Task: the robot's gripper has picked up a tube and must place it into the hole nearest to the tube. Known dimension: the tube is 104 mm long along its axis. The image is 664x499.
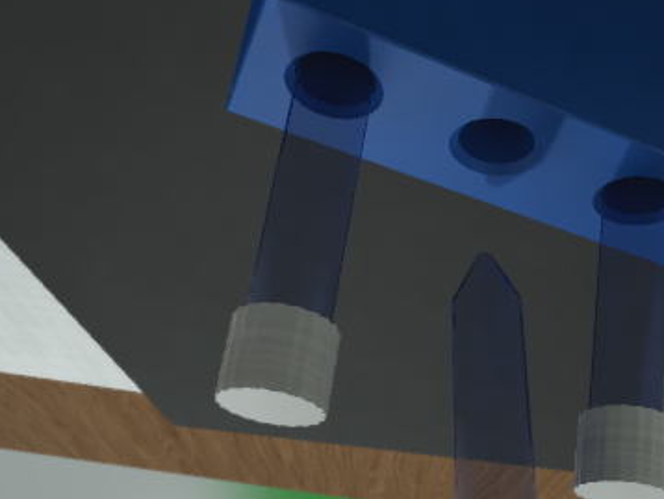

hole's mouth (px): (495, 148)
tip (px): (484, 258)
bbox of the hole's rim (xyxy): [457, 124, 533, 170]
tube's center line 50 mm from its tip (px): (495, 482)
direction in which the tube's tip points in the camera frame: [0.00, -0.82, 0.57]
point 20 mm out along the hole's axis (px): (484, 245)
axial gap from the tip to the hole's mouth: 12.1 mm
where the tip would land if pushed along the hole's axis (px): (490, 205)
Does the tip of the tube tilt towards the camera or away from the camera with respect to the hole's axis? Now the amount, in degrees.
away, 14.8°
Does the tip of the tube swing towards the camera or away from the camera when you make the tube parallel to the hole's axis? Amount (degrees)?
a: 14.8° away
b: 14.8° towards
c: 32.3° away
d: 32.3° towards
b
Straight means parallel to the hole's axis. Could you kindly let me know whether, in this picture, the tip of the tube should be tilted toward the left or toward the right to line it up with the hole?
The tip should be tilted toward the right.
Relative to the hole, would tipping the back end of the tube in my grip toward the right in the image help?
No
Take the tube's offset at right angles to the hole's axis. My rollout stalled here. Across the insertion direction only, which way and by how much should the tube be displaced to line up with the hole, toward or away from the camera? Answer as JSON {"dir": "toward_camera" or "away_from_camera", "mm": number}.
{"dir": "toward_camera", "mm": 18.8}
